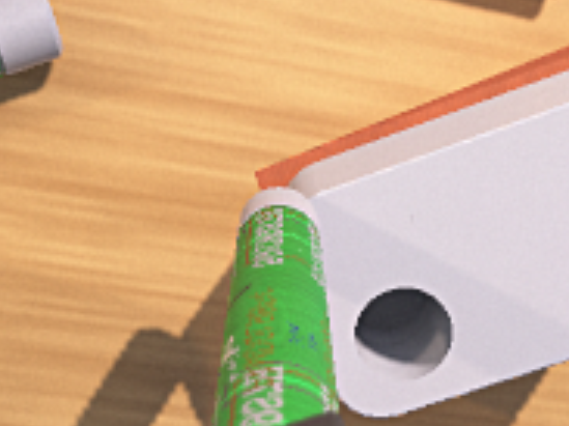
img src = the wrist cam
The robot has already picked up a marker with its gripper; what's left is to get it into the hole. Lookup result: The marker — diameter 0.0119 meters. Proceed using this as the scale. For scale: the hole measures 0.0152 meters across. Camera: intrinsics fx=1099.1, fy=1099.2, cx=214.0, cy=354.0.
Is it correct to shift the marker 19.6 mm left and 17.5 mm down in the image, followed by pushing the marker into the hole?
Not yet. That move goes the wrong way. Swing the marker's back end 6 degrees up in the image, pivoting on its leading end. Move the marker 19.6 mm right and 17.5 mm down in the image. Then slide it straight in.
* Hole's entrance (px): (403, 334)
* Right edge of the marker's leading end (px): (311, 224)
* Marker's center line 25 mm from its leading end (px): (278, 278)
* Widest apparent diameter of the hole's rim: 99 px
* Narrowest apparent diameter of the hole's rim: 92 px
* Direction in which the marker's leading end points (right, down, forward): [0.06, -0.39, 0.92]
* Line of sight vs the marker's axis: 16 degrees
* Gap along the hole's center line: 2.1 mm
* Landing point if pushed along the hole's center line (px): (278, 221)
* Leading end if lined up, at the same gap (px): (404, 338)
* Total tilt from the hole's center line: 6 degrees
